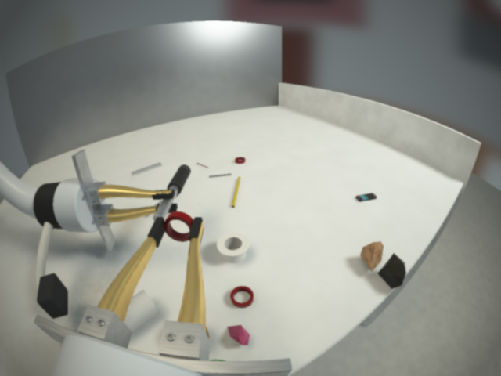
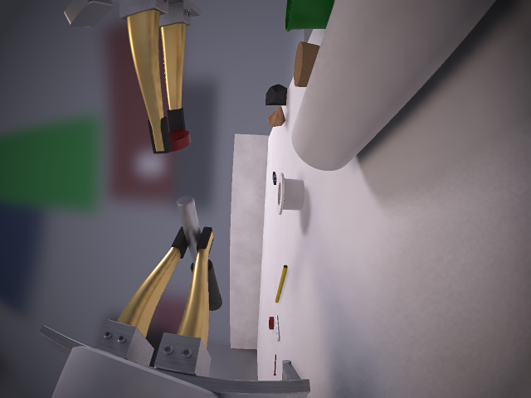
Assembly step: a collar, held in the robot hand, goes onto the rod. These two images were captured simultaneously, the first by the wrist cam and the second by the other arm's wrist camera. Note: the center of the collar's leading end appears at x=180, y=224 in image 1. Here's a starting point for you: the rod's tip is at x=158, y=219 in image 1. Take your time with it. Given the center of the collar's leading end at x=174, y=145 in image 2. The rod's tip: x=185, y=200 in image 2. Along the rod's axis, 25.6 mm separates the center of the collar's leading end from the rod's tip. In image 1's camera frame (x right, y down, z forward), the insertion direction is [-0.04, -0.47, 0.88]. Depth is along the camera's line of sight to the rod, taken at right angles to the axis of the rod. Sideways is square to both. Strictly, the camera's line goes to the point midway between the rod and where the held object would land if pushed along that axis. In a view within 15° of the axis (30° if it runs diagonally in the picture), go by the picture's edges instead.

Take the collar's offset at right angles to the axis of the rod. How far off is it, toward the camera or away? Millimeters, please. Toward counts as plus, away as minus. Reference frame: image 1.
+29 mm
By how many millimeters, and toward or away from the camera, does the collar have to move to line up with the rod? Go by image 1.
29 mm away from the camera.
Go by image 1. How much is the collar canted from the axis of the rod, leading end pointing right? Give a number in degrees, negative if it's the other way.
3.8
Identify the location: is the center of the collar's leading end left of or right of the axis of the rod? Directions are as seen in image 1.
Right
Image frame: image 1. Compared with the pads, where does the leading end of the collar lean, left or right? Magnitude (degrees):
Unclear from this view: somewhere between 13.0° left and 15.0° right. A closer look or another angle would help.
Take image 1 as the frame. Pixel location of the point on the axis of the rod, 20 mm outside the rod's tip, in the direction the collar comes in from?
x=151, y=233
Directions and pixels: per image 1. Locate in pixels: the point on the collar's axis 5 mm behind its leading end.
x=179, y=228
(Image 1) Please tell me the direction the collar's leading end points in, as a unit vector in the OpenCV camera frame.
[0.02, -0.45, 0.89]
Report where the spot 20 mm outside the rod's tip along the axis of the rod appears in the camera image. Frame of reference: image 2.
x=179, y=171
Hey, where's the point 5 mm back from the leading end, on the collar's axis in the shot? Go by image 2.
x=172, y=138
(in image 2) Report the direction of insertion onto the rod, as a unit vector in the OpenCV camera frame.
[0.00, 0.85, 0.53]
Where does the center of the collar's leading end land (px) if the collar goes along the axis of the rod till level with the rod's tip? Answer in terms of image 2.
x=179, y=177
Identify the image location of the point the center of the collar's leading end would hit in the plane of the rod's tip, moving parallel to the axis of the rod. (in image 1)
x=187, y=206
